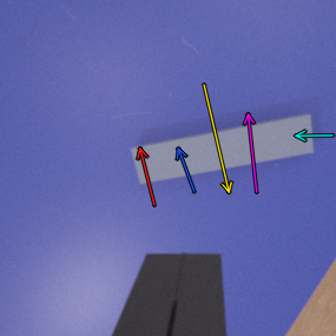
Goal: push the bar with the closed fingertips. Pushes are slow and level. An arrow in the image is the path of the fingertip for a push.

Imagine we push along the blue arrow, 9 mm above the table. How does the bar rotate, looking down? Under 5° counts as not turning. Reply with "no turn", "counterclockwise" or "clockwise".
clockwise
